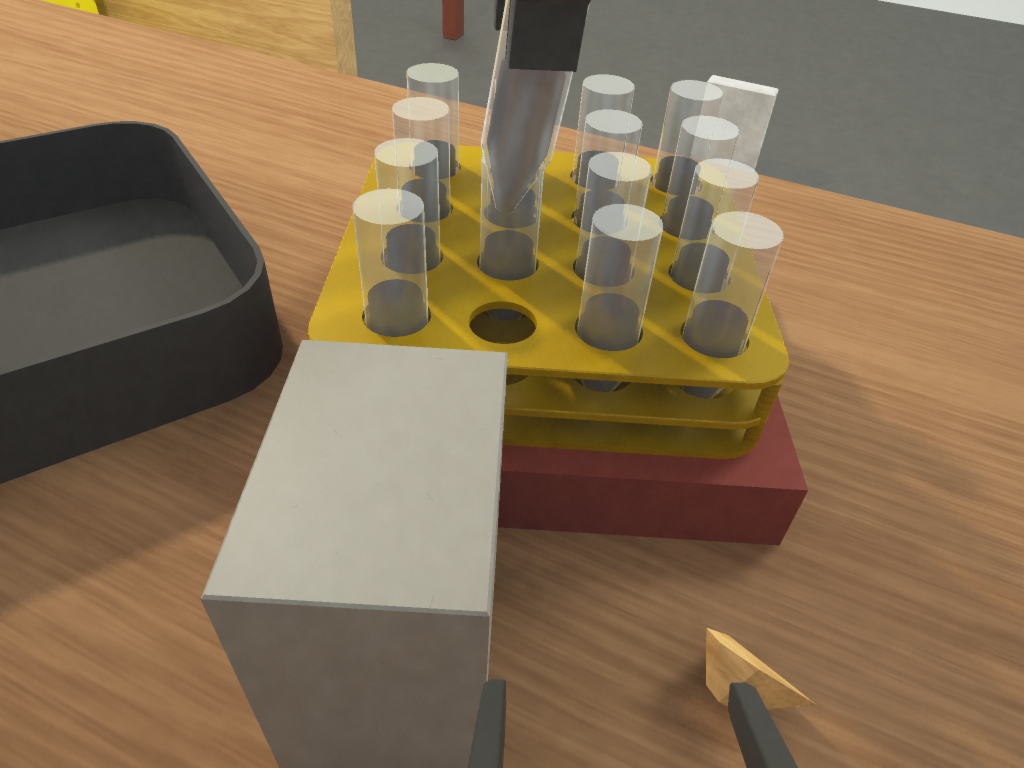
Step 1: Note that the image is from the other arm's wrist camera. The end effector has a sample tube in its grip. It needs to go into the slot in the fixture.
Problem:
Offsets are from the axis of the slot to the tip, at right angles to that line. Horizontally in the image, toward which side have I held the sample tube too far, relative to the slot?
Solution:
The left.
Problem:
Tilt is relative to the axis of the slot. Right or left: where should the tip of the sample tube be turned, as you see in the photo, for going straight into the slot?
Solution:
right
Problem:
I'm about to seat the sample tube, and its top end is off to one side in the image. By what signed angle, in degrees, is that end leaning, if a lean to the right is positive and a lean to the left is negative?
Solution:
8.6°
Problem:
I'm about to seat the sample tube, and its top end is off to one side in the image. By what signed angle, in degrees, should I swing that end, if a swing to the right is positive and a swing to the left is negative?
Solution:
-8.6°
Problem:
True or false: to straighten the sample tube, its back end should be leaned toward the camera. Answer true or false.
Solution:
true
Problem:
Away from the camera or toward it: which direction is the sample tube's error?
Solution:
Away from the camera.
